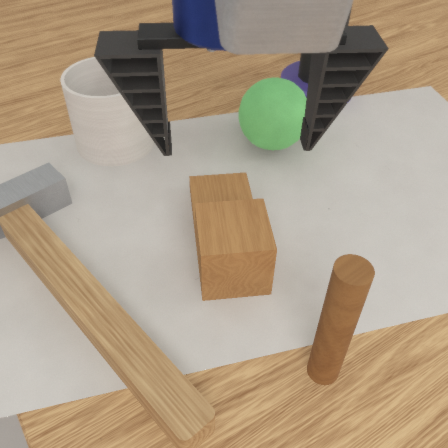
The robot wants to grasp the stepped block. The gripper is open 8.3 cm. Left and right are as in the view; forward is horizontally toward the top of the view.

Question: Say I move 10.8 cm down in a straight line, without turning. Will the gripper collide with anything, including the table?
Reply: No
